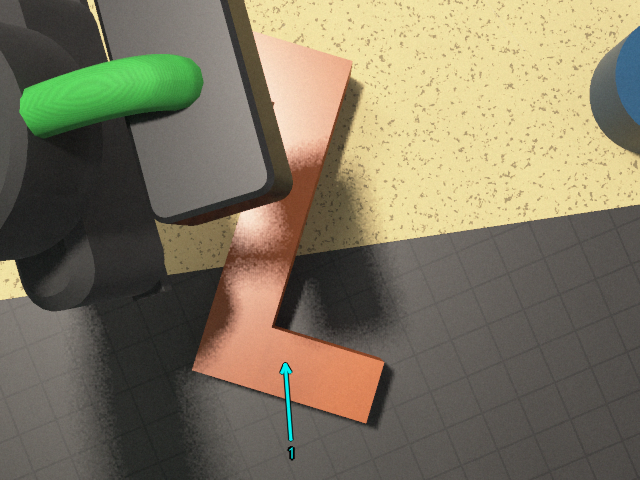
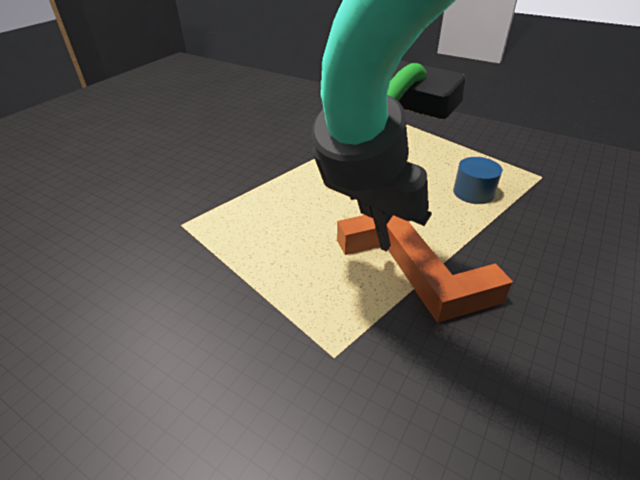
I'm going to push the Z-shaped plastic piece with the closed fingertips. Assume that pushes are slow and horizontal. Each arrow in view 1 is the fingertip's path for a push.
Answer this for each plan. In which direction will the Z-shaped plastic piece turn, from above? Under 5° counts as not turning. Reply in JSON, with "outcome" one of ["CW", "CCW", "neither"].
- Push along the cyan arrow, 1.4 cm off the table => {"outcome": "neither"}
